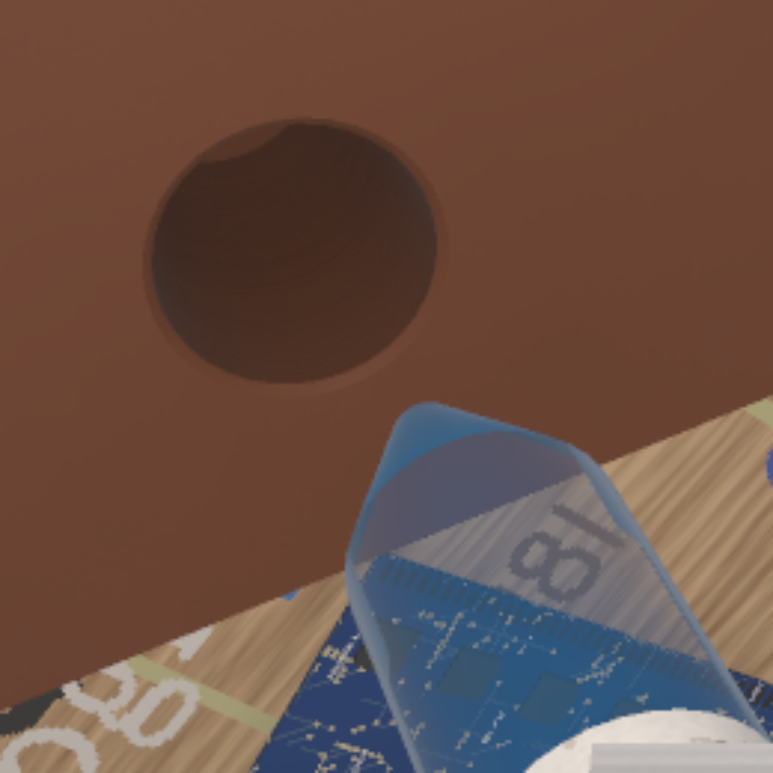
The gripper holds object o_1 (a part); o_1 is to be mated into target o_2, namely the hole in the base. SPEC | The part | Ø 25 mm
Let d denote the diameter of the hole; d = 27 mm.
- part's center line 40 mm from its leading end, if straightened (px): [546, 672]
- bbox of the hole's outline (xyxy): [153, 128, 438, 388]

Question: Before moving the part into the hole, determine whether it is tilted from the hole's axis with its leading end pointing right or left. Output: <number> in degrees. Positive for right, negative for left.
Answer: 0
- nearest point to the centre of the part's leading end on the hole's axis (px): [328, 322]
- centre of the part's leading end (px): [425, 431]

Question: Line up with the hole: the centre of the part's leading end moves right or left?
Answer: left

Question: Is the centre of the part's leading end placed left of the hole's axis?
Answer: no
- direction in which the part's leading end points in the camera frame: [-0.36, -0.52, 0.77]
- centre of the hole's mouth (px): [299, 262]
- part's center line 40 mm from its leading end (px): [546, 672]

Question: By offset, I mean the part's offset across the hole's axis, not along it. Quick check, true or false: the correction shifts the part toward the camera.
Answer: True
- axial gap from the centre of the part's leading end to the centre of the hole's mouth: 12.8 mm
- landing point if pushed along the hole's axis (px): [393, 369]
